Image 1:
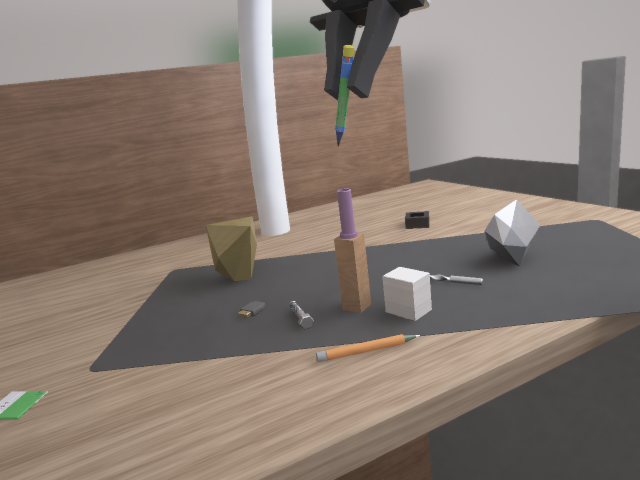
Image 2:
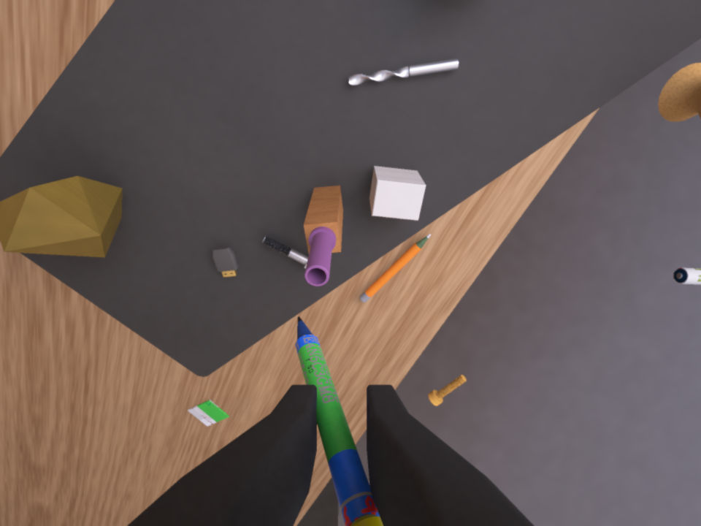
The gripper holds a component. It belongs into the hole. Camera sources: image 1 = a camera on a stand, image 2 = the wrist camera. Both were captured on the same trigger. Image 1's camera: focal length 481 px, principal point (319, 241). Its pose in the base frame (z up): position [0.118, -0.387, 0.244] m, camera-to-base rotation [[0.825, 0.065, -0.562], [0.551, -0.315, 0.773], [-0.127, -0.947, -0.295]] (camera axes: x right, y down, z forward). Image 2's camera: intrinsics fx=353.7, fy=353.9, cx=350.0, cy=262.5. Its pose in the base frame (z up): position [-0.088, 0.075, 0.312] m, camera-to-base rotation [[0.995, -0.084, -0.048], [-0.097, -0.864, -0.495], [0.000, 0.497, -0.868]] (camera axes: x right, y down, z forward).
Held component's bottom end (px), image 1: (338, 146)
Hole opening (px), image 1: (343, 190)
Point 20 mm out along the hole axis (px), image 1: (341, 168)
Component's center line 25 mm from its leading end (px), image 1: (341, 119)
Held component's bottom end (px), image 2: (298, 317)
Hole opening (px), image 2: (316, 276)
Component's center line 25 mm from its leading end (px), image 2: (312, 362)
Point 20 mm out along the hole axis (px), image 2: (313, 298)
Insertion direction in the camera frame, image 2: [0.00, -0.50, 0.87]
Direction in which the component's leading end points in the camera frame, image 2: [-0.32, -0.53, 0.79]
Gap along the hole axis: 39.1 mm
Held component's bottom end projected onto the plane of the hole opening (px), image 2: (308, 269)
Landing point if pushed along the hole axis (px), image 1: (342, 188)

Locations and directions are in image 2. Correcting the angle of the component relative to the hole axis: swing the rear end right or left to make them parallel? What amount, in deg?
19° left

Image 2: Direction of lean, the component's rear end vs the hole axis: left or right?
Right

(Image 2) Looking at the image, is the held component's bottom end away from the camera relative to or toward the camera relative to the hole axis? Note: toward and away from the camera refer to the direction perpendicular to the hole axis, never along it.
Toward

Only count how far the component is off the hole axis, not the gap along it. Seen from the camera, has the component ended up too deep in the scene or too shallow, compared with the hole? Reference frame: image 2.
Too shallow

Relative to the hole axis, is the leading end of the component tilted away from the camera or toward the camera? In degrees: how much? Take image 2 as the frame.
0°

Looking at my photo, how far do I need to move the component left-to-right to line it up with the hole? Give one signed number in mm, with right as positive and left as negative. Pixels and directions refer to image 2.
+4.9 mm

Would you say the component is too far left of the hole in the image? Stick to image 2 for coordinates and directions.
Yes
